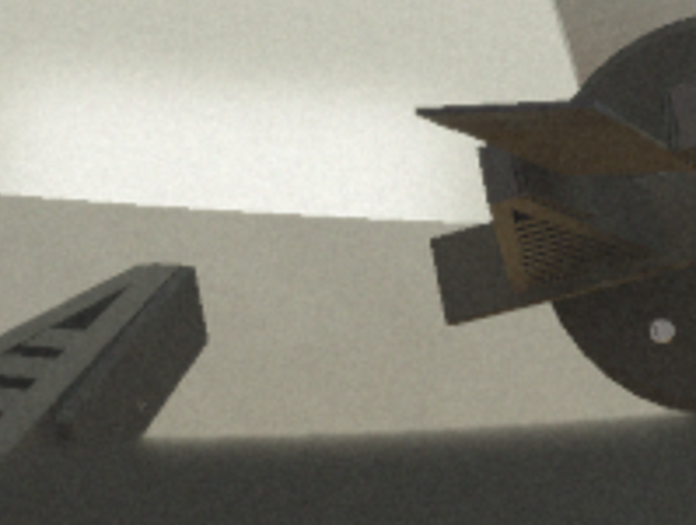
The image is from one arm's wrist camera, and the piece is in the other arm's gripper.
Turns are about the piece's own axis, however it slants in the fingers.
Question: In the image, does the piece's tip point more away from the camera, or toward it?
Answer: toward

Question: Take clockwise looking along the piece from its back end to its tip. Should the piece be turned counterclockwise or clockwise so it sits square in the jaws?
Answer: clockwise

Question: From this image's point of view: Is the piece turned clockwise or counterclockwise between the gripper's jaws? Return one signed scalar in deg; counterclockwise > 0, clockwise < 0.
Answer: -14

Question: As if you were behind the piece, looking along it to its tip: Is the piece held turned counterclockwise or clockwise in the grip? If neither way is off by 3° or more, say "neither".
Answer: counterclockwise

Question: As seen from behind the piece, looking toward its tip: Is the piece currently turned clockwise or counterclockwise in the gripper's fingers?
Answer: counterclockwise
